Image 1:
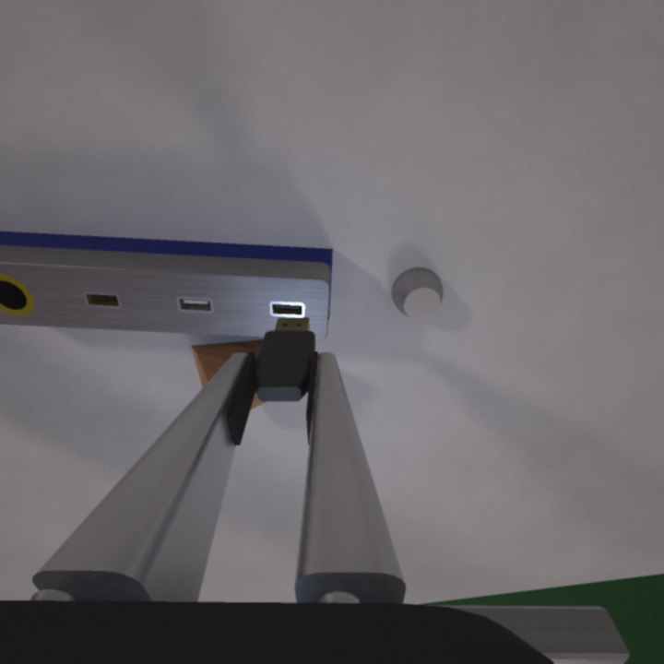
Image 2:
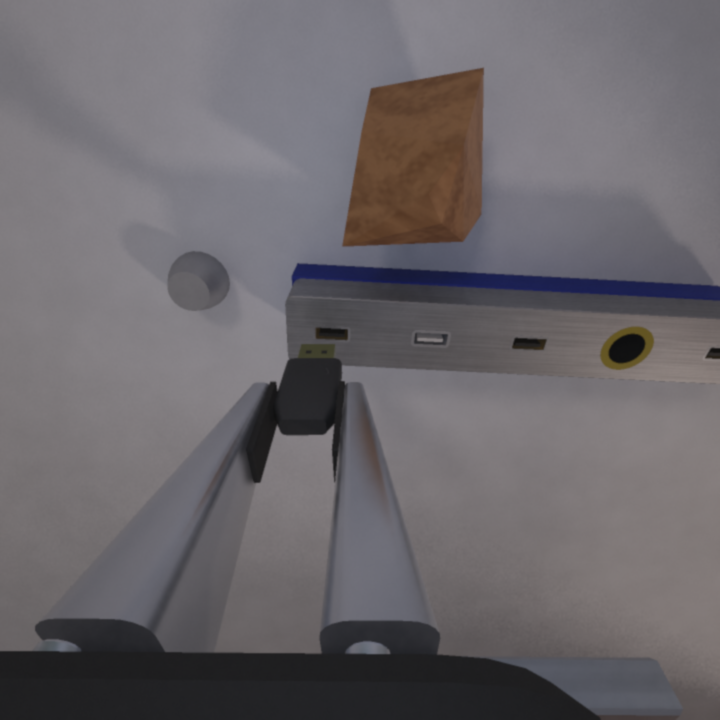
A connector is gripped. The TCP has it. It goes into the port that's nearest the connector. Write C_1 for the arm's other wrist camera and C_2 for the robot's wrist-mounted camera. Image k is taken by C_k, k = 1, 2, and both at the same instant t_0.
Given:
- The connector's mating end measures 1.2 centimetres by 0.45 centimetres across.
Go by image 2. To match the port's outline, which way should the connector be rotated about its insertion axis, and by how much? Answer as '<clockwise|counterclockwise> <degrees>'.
clockwise 3.7

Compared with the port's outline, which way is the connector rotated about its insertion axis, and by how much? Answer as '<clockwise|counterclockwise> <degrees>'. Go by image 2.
counterclockwise 3.7

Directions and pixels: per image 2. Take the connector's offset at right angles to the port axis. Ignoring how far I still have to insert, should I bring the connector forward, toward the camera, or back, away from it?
I should bring it forward.

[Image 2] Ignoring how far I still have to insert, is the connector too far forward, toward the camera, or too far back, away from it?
It's too far back.

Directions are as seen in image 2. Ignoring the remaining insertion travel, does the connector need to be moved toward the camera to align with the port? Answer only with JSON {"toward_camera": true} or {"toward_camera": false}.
{"toward_camera": true}

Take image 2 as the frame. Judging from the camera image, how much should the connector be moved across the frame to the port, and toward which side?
3.7 mm toward the right
